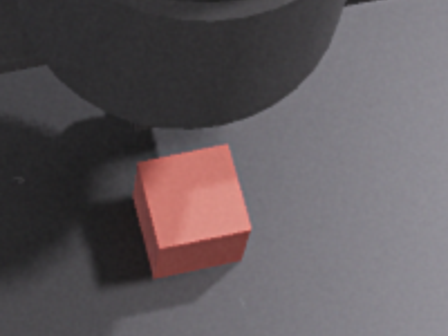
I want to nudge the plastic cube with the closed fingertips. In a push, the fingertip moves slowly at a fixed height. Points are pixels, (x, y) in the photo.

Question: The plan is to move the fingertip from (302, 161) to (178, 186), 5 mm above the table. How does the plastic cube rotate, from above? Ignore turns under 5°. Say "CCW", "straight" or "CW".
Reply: CCW
